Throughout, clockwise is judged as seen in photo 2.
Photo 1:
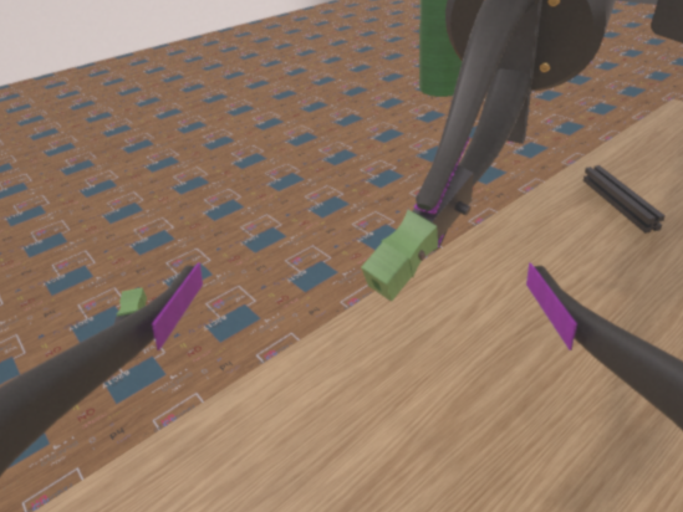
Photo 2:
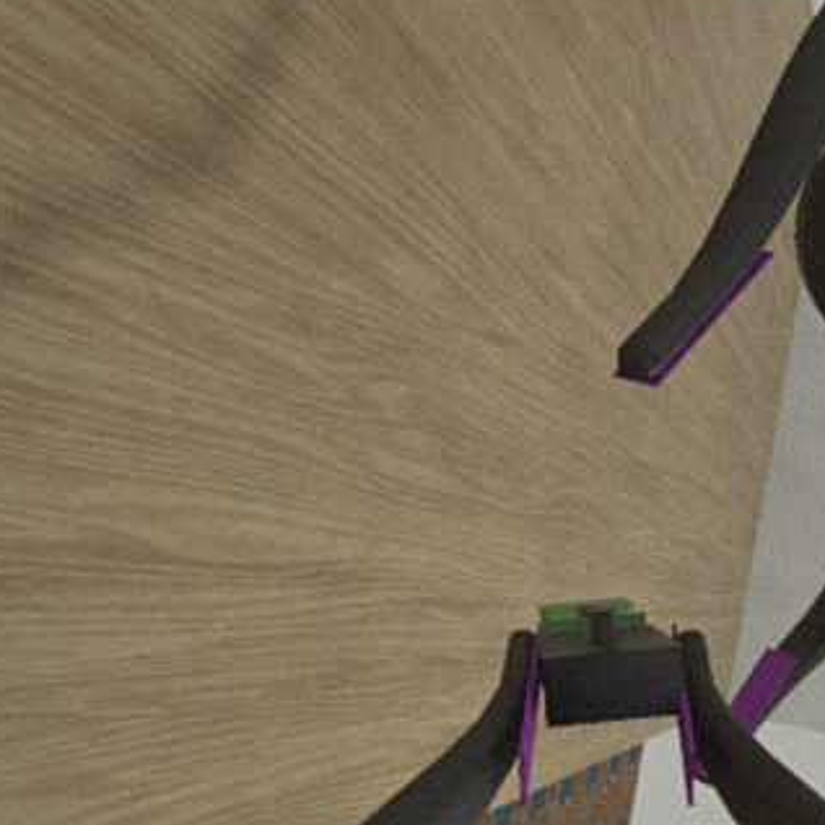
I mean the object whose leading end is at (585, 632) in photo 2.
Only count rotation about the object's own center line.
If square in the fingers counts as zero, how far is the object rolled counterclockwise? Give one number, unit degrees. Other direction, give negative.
5
